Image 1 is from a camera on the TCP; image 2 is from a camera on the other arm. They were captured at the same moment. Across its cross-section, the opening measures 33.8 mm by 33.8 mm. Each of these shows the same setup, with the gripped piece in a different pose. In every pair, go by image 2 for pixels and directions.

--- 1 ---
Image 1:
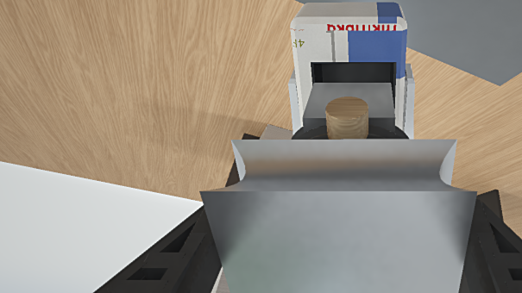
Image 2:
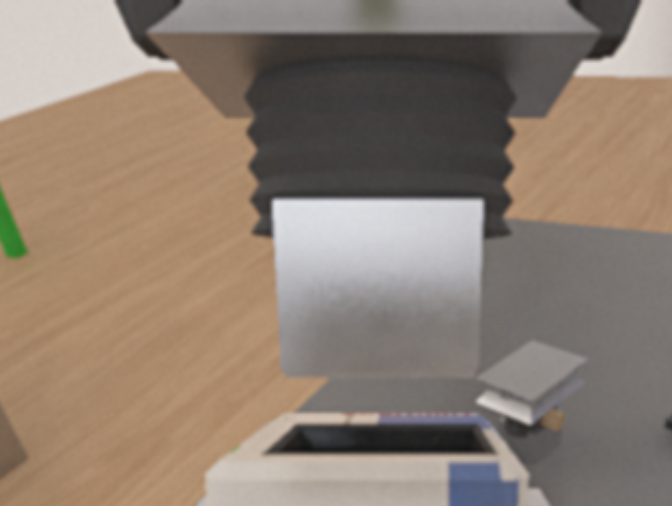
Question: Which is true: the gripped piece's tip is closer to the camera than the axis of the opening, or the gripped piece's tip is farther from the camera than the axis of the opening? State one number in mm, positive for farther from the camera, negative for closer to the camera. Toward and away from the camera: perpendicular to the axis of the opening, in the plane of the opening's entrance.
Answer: 0

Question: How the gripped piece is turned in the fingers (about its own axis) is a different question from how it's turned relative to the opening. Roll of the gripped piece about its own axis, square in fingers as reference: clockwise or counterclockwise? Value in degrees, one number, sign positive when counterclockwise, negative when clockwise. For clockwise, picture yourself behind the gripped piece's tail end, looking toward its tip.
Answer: 0

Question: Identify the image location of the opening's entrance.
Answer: [383, 437]

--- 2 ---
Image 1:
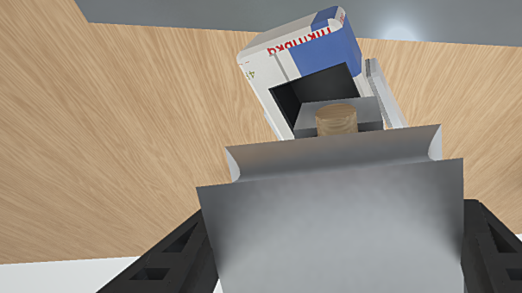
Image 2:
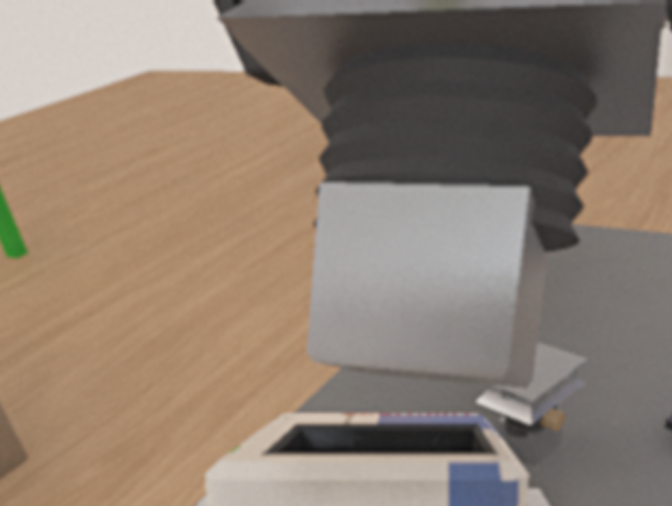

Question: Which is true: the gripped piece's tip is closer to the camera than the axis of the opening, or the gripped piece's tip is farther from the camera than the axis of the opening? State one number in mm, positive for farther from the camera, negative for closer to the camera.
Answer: -7

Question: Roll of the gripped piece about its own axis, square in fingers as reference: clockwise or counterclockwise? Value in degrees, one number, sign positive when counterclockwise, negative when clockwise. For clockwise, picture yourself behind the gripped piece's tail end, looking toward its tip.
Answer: +4

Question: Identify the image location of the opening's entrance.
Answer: [383, 437]

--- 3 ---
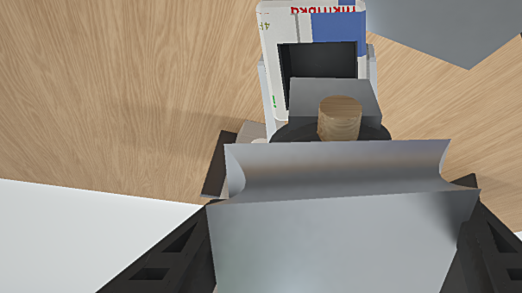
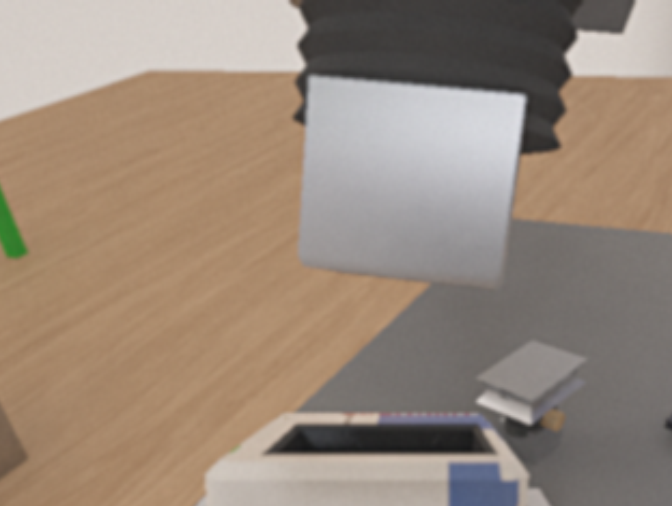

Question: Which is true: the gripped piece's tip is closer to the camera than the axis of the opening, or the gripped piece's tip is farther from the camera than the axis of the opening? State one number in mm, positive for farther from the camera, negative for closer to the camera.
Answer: 0

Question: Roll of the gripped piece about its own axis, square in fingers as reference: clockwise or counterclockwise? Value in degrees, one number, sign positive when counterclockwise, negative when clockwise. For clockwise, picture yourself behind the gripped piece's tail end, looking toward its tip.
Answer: -8

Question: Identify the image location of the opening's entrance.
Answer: [383, 437]
